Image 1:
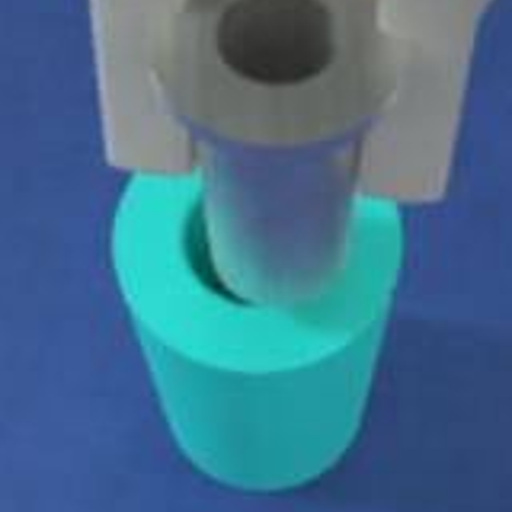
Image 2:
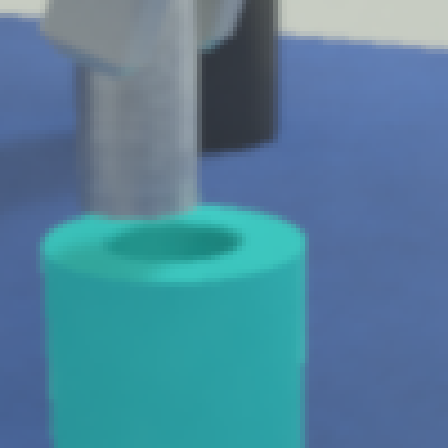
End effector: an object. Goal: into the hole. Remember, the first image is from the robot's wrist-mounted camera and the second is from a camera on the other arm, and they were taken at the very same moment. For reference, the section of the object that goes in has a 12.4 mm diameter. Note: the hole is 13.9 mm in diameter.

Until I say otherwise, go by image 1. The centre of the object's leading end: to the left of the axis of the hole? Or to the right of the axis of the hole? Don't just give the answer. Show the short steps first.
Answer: Tip at (279, 245), hole at (257, 235)
Gap along the axis ≈ 4.4 mm
Pushed straight in, it lands at (279, 264)
Its miss has a component of 21.8 px to the right
Scale that way ≈ 10.56 px/mm
Offset = 21.8 / 10.56 = 2.1 mm
=> right
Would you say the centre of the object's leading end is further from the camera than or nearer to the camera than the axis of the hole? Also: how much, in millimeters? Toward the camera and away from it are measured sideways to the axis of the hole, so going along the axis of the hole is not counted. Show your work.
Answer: Image 1: tip at (279, 245), hole at (257, 235)
Image 2: tip at (138, 203), hole at (173, 240)
Let g be the gap along the axis, d the offset away from image 1's camera, and s the offset to the right in image 1
s ≈ 2.1 mm
In image 1 it looks -1.0 mm out along the axis: 0.42 g + 0.91 d - 0.02 s = -1.0
In image 2 it looks 3.9 mm out along the axis: 0.96 g - 0.09 d - 0.28 s = 3.9
Solving: g = 4.4 mm, d = -3.1 mm
=> nearer, 3.1 mm
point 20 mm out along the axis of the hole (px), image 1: (251, 129)
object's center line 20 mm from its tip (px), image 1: (278, 135)
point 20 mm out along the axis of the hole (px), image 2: (170, 51)
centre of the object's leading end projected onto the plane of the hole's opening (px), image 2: (139, 243)
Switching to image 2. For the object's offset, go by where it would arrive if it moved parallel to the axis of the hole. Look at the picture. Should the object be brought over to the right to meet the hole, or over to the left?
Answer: right
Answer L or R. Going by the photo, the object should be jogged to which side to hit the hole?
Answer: R
